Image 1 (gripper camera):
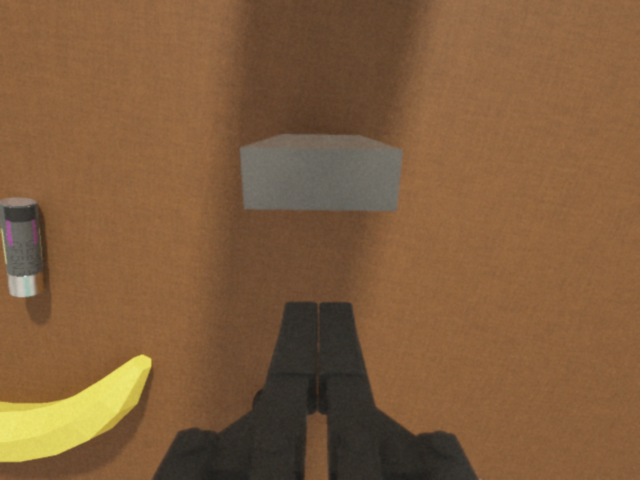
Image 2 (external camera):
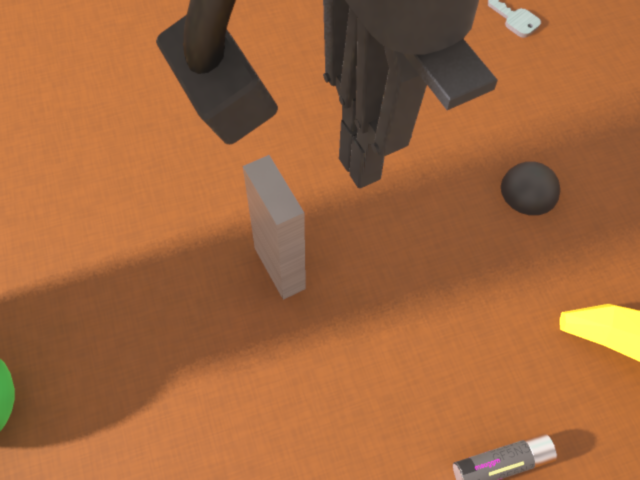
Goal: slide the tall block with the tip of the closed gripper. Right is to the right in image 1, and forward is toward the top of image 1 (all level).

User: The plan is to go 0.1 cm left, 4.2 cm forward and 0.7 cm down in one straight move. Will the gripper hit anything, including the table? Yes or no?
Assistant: Yes
